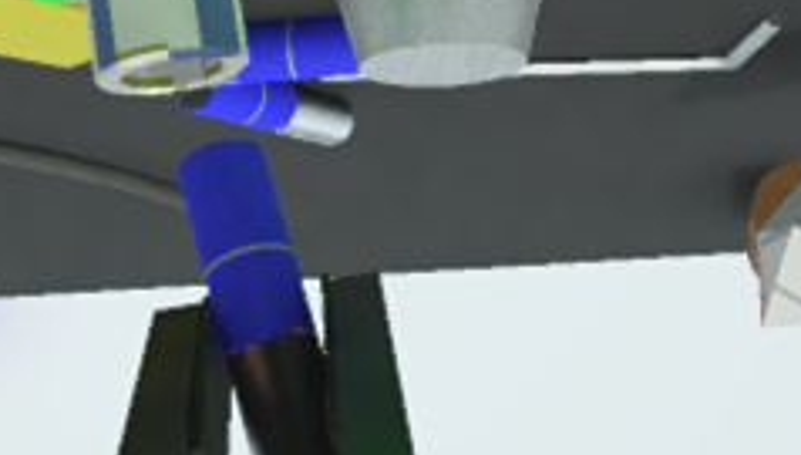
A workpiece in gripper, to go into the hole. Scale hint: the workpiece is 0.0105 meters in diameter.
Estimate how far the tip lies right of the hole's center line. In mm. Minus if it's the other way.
4.0
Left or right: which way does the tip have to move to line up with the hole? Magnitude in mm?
left, 4.0 mm
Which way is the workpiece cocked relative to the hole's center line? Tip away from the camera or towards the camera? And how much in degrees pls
away, 17°
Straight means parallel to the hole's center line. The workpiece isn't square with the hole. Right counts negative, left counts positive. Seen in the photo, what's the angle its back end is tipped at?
-6°
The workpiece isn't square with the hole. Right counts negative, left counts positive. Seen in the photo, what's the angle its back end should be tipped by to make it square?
6°
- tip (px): (220, 160)
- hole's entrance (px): (172, 73)
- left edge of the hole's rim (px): (120, 81)
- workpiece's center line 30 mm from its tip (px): (287, 402)
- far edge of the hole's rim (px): (175, 86)
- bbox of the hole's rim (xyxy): [120, 58, 224, 88]
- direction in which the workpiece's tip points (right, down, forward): [-0.26, -0.83, 0.50]
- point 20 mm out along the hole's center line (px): (197, 240)
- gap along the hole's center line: 11.1 mm
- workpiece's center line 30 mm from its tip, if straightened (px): (260, 421)
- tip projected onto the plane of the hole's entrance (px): (206, 69)
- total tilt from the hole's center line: 18°
